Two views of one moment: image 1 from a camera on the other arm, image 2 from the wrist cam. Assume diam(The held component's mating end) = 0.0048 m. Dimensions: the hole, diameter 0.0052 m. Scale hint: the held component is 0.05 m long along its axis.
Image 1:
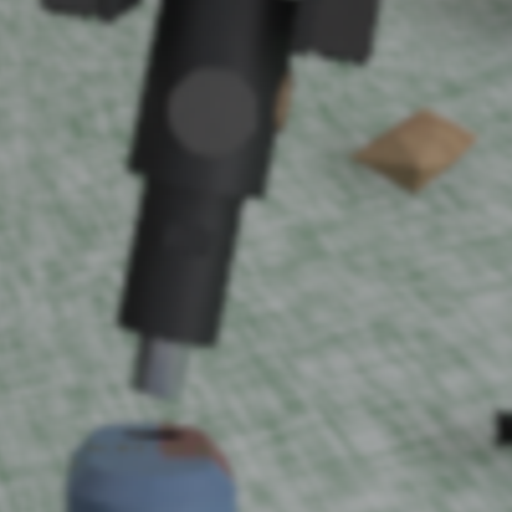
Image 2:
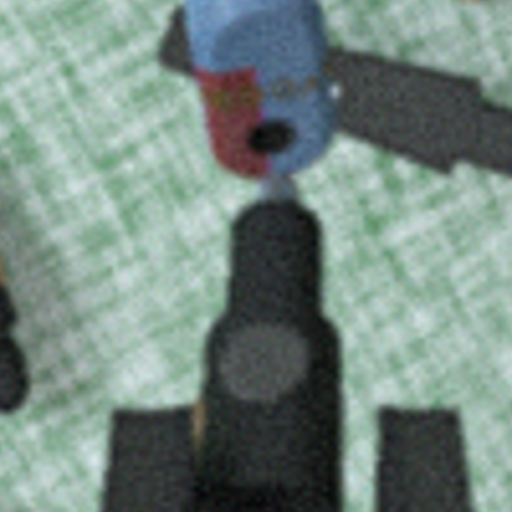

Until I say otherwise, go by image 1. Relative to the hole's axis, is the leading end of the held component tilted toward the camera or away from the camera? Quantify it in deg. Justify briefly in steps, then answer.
If it were straight, the held component would be seen about 81° from end-on
It's seen about 80° from end-on
Its tail end leans 81 - 80 = 1° toward the camera, so its leading end points away from the camera
Final answer: 1° away
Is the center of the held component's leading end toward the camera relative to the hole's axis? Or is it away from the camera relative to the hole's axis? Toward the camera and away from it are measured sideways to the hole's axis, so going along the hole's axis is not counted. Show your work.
Image 1: leading end at [154, 392], hole at [152, 434]
Image 2: leading end at [277, 191], hole at [271, 138]
Let g be the gap along the axis, d the offset away from image 1's camera, and s the offset to the right in image 1
s ≈ 0.1 mm
In image 1 it looks 3.5 mm out along the axis: 0.98 g + 0.17 d = 3.5
In image 2 it looks 5.1 mm out along the axis: 0.72 g + 0.69 d - 0.05 s = 5.1
Solving: g = 2.8 mm, d = 4.5 mm
Final answer: Away
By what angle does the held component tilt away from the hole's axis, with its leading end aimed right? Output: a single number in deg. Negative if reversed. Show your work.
Leading end at [154, 392]
30 mm back along its center line: [221, 48]
If it were straight, that would be at [160, 42]
The difference has a component of 60.4 px right
At about 11.53 px/mm, that's 60.4 / 11.53 = 5.2 mm
Its tail end leans asin(5.2 / 30) = 10° that way, so its leading end points left
Final answer: -10
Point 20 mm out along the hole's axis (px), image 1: [157, 191]
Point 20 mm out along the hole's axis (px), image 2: [305, 304]
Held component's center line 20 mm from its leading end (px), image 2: [273, 365]
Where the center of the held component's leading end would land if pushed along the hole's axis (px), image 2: [273, 170]
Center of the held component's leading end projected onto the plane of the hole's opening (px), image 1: [154, 425]
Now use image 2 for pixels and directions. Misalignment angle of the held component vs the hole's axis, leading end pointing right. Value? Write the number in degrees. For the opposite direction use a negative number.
+10
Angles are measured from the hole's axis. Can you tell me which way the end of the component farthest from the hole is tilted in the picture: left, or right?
Left
